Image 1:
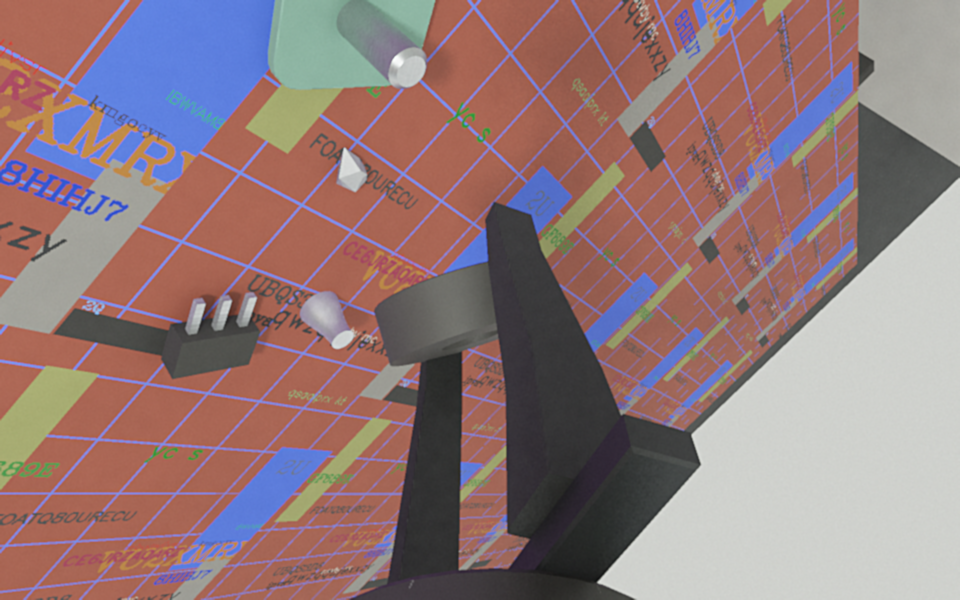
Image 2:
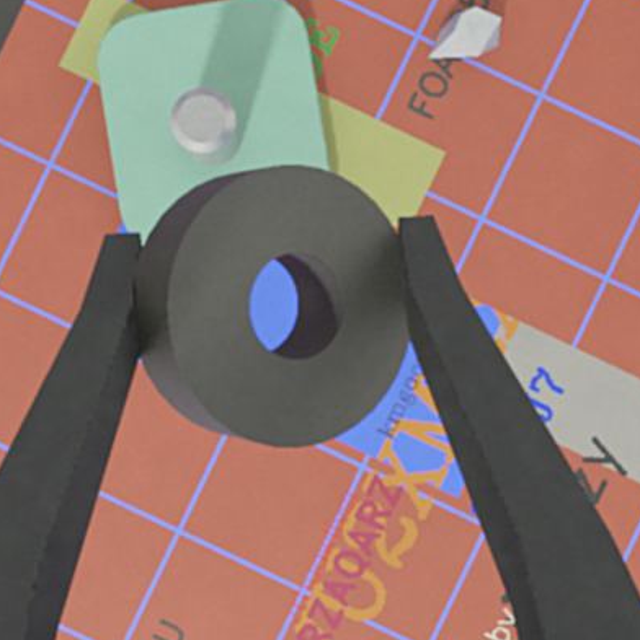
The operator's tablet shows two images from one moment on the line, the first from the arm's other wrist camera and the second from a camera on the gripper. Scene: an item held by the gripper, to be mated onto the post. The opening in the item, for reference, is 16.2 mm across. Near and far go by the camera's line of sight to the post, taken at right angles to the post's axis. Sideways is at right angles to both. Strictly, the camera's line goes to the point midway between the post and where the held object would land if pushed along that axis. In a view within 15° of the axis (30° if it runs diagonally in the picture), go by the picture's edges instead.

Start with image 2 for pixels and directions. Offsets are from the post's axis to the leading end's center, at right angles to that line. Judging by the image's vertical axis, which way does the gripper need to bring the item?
Up

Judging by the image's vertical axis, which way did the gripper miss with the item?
Down

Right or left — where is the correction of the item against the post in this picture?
Left

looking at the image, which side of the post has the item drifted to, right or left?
right

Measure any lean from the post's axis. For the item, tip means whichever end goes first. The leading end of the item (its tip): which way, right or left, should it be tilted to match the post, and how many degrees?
Right, 30.1°

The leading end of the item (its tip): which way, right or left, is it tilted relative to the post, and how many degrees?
Left, 30.1°

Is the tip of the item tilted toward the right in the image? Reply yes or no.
no
